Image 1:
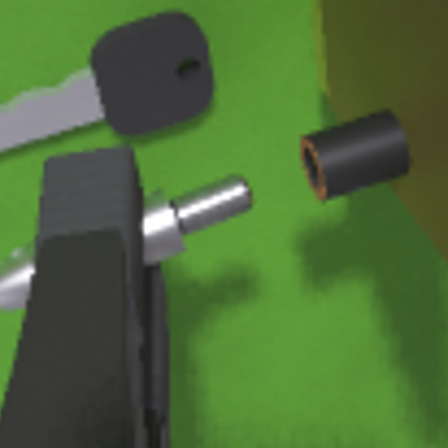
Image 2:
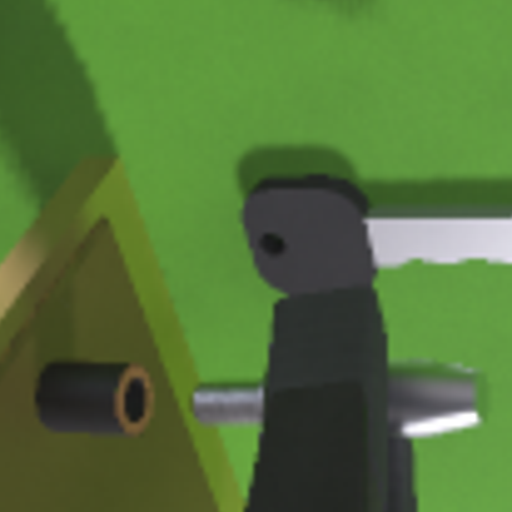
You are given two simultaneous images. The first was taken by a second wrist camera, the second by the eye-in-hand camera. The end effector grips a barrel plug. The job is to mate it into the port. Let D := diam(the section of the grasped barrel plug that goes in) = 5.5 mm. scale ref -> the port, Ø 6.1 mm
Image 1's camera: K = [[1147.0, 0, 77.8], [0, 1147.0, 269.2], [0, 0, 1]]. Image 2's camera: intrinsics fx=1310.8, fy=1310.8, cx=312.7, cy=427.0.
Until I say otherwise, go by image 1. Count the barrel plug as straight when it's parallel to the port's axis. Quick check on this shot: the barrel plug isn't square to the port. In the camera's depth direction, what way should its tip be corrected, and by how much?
Away from the camera, 3.3°

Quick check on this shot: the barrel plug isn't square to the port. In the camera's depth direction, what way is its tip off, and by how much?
Toward the camera, 3.3°

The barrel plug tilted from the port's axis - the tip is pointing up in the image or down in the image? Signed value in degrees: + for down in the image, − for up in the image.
-4.2
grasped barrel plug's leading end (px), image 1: (248, 189)
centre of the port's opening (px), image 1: (312, 168)
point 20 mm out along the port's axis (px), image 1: (173, 213)
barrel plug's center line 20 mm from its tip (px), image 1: (112, 244)
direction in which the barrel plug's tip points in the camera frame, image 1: [0.93, -0.37, -0.03]
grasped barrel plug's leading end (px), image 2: (199, 403)
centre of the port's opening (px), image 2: (135, 400)
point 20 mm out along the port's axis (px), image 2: (277, 407)
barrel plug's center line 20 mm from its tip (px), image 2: (343, 400)
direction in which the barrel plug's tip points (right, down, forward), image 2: [-0.90, 0.01, 0.43]
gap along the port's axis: 9.2 mm
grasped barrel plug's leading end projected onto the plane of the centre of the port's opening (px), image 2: (135, 400)
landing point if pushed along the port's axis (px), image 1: (312, 169)

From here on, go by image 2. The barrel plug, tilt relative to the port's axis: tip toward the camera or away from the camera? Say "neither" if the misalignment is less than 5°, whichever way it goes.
neither

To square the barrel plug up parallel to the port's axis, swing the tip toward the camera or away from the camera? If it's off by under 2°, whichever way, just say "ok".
toward
